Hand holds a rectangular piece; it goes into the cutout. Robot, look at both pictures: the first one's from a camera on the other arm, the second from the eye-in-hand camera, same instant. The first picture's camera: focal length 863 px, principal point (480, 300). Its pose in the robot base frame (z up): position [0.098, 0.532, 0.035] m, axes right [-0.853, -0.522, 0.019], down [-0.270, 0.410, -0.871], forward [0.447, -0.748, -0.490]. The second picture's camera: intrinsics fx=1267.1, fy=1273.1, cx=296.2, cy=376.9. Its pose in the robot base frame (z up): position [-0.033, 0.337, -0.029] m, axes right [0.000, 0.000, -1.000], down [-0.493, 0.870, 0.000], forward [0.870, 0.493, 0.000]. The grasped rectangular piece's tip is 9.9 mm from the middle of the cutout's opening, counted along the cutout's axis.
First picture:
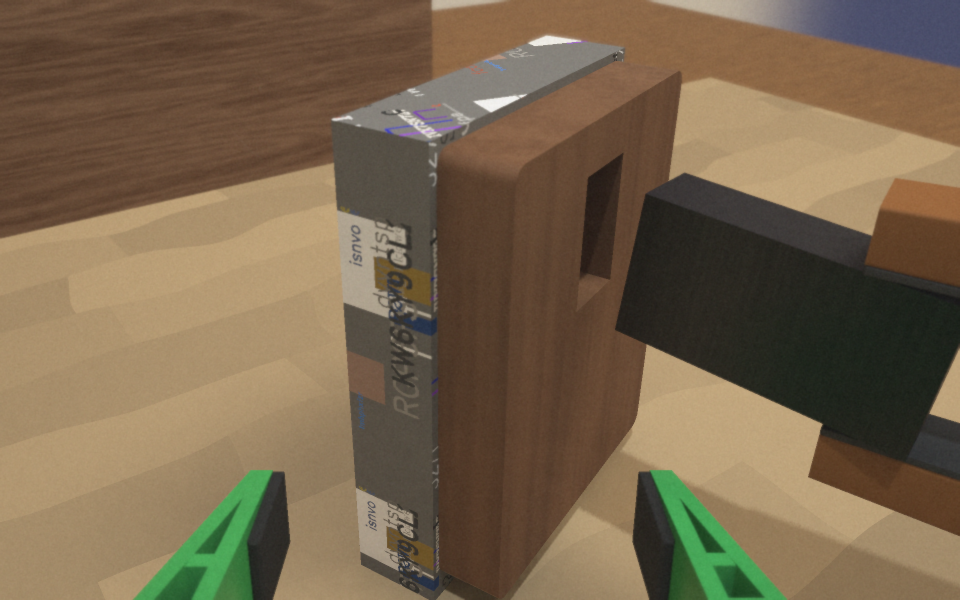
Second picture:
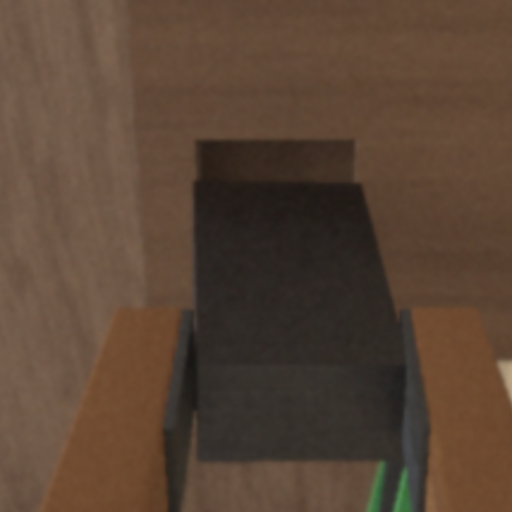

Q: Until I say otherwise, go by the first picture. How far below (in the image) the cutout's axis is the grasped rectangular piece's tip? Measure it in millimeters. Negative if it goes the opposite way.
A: 1.0
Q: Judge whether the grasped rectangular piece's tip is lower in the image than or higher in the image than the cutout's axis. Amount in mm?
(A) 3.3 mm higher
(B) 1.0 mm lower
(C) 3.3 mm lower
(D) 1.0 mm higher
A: B
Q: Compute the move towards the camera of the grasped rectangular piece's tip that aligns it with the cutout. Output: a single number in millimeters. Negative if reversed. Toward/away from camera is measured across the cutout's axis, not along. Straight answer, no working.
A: -2.2
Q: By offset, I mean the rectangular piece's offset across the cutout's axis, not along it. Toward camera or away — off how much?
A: 2.2 mm toward the camera.
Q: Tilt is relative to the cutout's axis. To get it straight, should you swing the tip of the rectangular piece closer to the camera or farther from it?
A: closer
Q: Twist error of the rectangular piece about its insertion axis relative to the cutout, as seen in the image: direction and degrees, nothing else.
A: clockwise 3°
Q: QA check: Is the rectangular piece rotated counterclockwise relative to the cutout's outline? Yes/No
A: No
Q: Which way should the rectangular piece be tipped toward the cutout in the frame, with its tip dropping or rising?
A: dropping
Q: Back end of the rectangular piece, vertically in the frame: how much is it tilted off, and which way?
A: 7°, down
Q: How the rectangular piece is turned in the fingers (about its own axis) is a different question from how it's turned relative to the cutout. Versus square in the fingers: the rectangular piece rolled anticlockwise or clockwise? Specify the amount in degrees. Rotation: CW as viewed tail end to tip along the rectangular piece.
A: clockwise, 3 degrees
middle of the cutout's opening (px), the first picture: (599, 232)
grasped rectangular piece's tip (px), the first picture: (649, 251)
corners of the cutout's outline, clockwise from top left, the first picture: (587, 177), (623, 152), (610, 279), (576, 312)
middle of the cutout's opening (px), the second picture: (276, 184)
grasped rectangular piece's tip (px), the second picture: (275, 224)
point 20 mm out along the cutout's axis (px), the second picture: (274, 236)
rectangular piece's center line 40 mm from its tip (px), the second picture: (297, 383)
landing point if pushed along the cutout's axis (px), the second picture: (276, 199)
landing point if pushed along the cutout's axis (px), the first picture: (593, 237)
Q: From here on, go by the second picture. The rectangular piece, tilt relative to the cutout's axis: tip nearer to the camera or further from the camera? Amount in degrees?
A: nearer, 5 degrees
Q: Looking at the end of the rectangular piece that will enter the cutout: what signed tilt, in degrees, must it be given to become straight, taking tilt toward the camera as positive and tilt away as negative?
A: -5°
